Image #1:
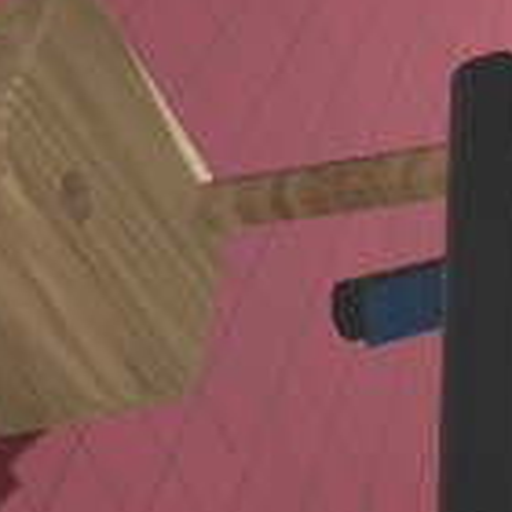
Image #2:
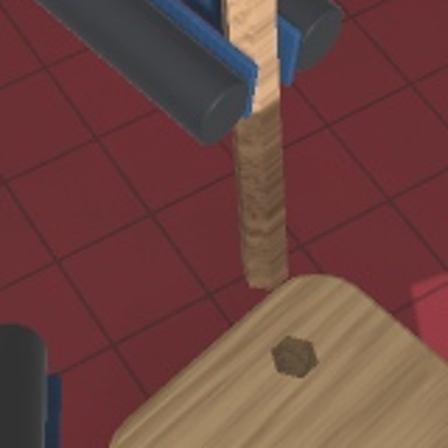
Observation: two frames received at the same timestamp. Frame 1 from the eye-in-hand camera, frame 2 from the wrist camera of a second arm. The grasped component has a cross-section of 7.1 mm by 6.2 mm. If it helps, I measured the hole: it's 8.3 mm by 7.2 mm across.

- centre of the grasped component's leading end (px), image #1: (207, 206)
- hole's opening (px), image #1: (76, 196)
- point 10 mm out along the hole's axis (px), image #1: (136, 179)
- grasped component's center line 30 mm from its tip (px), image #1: (406, 176)
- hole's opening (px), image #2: (294, 357)
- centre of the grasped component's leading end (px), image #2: (265, 272)
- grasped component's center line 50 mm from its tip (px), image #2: (250, 35)
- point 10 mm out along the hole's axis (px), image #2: (301, 328)
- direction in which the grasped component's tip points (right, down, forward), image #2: [0.10, 0.64, 0.76]
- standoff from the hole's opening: 2.14 cm
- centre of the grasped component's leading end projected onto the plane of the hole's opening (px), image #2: (254, 338)
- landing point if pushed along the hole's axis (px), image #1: (73, 241)

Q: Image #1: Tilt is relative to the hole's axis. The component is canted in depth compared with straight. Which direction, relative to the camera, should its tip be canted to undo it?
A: Toward the camera

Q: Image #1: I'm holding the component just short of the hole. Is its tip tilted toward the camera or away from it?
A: Away from the camera.

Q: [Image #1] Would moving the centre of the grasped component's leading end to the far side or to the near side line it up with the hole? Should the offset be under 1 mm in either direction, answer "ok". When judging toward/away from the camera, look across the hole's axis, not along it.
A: far side

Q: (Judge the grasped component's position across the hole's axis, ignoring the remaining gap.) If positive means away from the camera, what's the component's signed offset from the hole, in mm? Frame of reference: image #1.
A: -4.4 mm

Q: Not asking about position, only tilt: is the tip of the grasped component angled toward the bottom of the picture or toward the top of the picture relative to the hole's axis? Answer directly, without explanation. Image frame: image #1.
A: up

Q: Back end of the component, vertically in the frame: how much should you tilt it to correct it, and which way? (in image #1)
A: 6°, up
